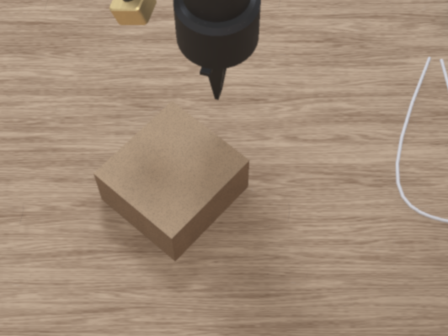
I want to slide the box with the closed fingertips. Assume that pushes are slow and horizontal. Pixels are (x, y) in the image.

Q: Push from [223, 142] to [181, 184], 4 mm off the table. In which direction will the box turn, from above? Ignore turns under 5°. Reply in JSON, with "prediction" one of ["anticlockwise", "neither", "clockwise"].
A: {"prediction": "neither"}
